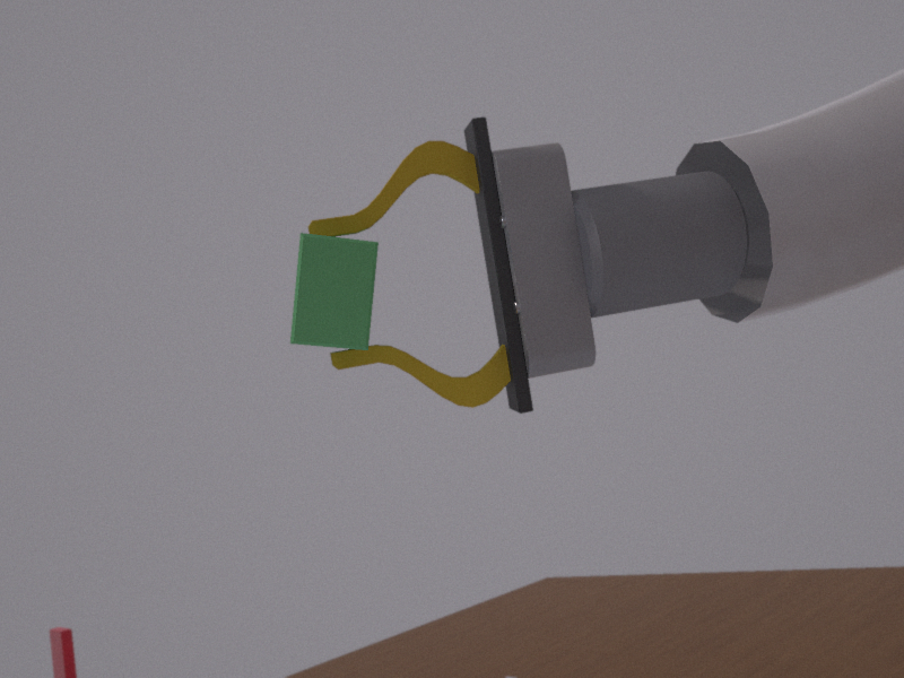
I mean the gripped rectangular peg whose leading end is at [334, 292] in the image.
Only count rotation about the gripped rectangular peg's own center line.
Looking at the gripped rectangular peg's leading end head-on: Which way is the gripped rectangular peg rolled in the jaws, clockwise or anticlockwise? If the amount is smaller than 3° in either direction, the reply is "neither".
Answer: clockwise

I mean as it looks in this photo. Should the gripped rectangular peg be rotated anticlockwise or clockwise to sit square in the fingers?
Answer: anticlockwise
